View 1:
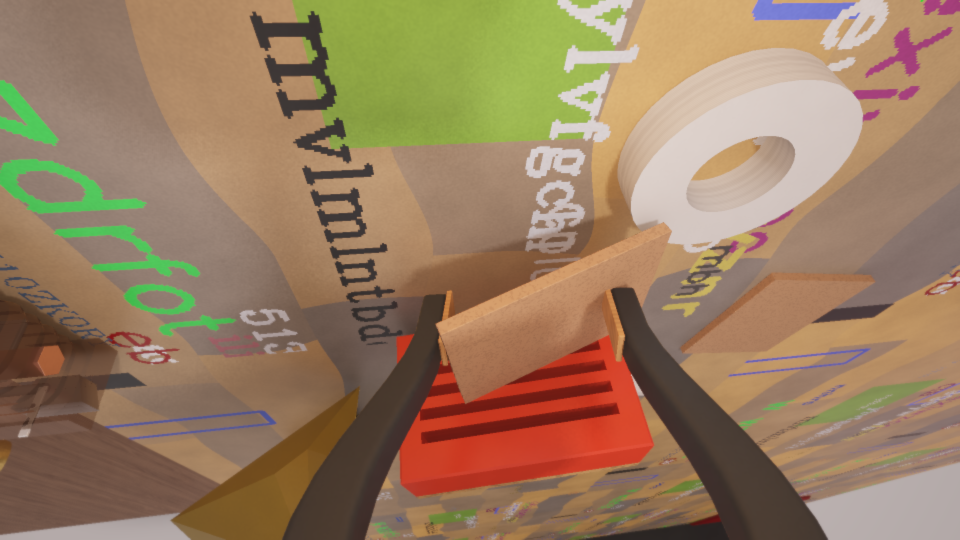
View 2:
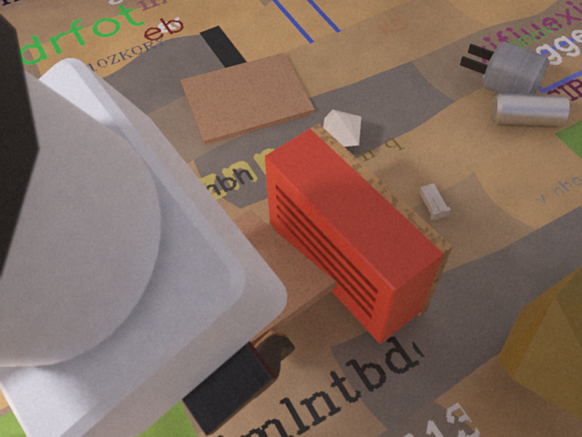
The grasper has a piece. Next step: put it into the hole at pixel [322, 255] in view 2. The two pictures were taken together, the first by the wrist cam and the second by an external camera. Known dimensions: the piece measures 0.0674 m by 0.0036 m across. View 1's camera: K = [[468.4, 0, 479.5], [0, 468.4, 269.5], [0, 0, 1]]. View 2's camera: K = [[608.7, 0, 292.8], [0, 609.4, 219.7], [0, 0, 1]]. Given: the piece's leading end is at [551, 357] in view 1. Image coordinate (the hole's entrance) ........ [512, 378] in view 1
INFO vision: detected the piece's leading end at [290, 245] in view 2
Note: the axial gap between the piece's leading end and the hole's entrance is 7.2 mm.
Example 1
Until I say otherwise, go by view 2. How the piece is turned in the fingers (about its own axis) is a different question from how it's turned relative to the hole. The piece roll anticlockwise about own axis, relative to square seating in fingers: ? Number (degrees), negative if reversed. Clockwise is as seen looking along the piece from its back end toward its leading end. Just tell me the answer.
+25.4
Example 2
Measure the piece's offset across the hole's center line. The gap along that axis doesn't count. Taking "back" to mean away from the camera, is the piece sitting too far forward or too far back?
too far back
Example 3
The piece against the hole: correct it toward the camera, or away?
toward the camera
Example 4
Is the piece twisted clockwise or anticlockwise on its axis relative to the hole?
Anticlockwise
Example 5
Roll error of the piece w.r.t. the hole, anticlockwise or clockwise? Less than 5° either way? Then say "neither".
Anticlockwise
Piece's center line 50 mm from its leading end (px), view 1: [557, 280]
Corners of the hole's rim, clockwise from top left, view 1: [418, 388], [603, 359], [606, 369], [419, 398]
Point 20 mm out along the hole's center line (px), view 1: [509, 356]
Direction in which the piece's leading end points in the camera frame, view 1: [0.09, 0.56, 0.83]
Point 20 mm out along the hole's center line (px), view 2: [287, 279]
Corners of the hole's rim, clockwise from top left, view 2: [276, 203], [374, 307], [373, 311], [277, 208]
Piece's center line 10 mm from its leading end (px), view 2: [272, 256]
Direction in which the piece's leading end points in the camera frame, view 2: [0.79, -0.52, 0.33]
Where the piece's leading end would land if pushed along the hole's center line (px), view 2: [302, 236]
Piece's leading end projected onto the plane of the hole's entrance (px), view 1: [550, 365]
